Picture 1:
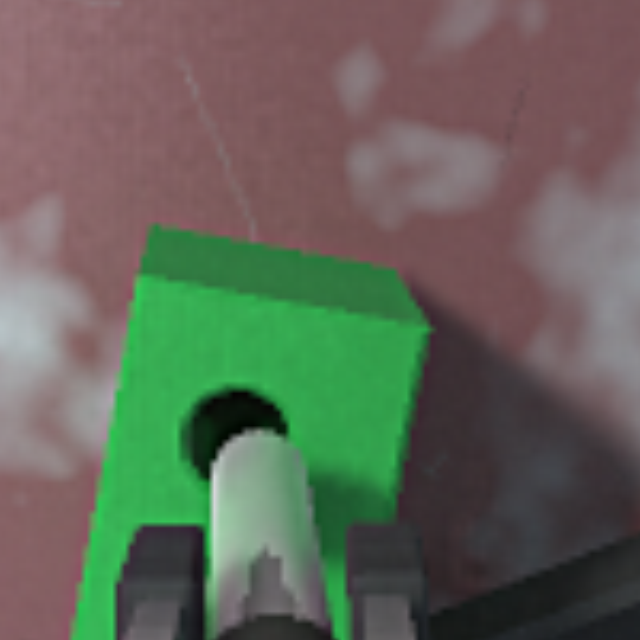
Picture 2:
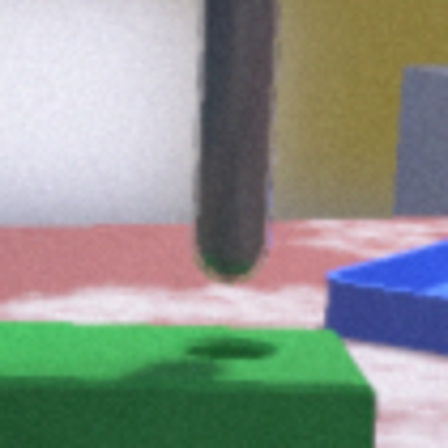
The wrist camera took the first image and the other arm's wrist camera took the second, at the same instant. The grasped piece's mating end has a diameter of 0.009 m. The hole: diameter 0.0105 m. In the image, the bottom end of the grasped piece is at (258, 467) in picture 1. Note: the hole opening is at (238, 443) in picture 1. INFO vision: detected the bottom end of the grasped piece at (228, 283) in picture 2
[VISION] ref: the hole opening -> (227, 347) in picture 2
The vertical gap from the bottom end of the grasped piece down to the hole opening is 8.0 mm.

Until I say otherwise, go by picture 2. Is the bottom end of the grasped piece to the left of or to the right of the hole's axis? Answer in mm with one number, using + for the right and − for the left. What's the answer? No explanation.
0

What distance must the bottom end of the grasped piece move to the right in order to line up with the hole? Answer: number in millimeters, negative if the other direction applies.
0

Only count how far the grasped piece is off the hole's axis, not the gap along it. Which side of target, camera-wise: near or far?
Near.
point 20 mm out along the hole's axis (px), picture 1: (240, 487)
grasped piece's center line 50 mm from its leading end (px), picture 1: (269, 611)
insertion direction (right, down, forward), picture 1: [-0.05, -0.12, 0.99]
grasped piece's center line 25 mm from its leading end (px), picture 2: (238, 59)
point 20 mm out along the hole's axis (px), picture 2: (235, 176)
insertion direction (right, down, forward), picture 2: [-0.05, 0.96, 0.27]
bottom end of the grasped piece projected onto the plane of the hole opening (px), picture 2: (225, 351)
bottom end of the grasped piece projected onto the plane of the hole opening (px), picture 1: (257, 450)
